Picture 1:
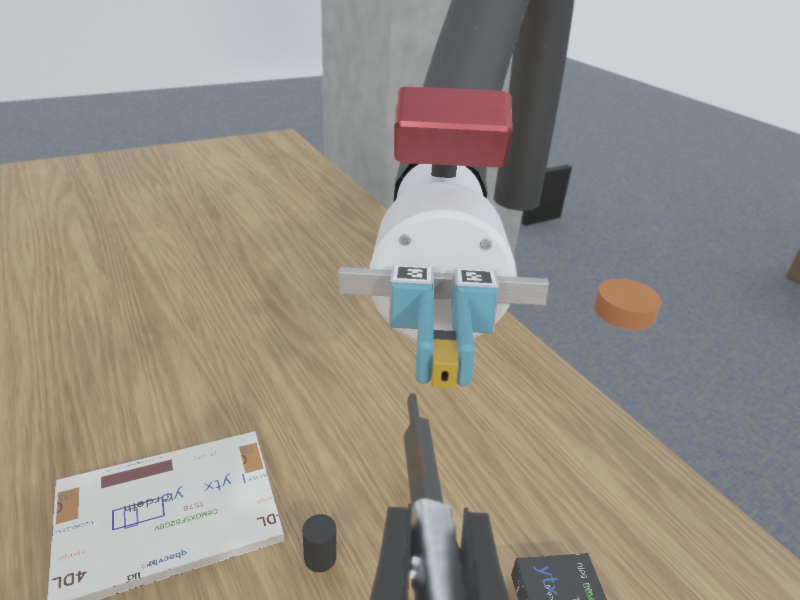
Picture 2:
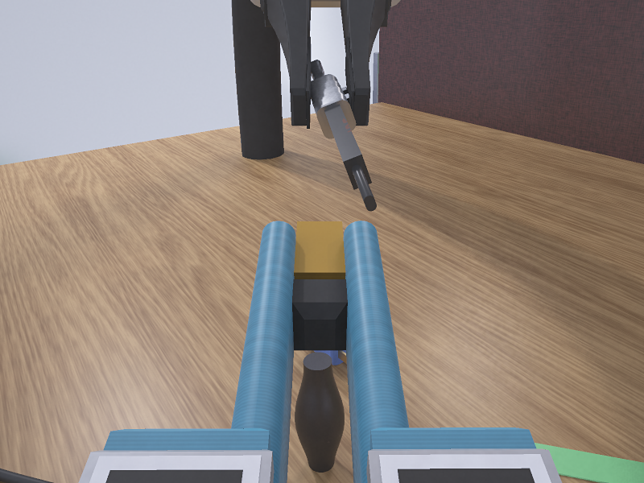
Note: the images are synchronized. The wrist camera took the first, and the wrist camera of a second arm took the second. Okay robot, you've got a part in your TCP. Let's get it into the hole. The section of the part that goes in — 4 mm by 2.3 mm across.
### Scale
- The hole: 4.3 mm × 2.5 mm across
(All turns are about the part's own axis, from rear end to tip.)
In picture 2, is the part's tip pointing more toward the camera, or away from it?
toward
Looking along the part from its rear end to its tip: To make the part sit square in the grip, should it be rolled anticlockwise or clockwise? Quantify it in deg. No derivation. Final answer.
20° anticlockwise
